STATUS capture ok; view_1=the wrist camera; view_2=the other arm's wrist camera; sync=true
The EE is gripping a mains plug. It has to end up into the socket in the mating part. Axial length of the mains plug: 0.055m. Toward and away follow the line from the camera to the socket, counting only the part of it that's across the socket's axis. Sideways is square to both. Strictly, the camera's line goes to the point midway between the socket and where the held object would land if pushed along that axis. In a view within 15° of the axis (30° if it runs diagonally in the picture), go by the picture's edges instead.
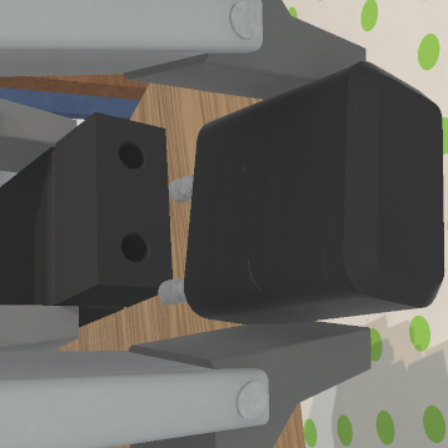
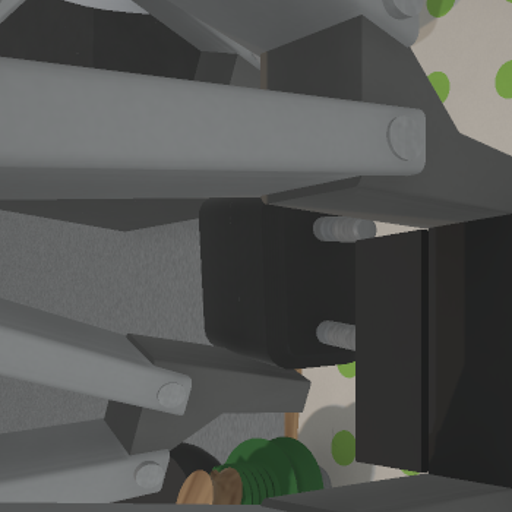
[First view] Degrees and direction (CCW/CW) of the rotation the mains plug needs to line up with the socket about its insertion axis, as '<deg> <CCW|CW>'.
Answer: 5 CCW

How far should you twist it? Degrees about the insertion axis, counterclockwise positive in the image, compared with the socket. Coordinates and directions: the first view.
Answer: +5

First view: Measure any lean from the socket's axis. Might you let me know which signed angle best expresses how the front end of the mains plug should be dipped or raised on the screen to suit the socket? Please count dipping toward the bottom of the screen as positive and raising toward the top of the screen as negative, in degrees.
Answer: +7°

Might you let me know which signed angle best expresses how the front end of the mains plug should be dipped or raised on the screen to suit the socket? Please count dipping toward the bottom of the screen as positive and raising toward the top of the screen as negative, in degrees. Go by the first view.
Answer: +7°

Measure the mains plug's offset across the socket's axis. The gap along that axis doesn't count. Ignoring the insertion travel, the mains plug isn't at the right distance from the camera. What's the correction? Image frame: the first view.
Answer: Move it farther from the camera.

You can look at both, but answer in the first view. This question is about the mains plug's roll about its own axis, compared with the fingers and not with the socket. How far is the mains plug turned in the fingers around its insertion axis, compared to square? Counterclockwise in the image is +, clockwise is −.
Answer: -14°

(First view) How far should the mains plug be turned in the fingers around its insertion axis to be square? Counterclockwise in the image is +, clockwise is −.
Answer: 14°

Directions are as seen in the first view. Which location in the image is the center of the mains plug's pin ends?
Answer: (172, 241)

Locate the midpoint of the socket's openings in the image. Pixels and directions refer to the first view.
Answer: (134, 200)

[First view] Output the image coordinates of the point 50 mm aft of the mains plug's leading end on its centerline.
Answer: (384, 187)

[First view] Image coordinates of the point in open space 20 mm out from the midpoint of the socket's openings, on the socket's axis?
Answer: (192, 166)

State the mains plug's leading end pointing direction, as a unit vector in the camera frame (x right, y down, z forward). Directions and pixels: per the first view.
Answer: [-0.77, 0.18, 0.61]

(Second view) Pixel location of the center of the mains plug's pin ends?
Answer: (367, 285)

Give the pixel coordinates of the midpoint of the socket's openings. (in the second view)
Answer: (397, 351)

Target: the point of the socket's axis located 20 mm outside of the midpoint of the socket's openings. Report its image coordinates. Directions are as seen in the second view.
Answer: (333, 351)

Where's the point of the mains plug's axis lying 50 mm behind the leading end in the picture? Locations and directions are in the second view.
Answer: (254, 272)

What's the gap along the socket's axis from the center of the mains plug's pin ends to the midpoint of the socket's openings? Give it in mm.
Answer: 10.7 mm

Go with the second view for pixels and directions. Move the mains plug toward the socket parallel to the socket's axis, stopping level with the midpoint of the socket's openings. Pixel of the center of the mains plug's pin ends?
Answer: (403, 282)

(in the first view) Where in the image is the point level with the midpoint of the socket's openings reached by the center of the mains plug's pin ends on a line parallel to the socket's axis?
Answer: (141, 256)
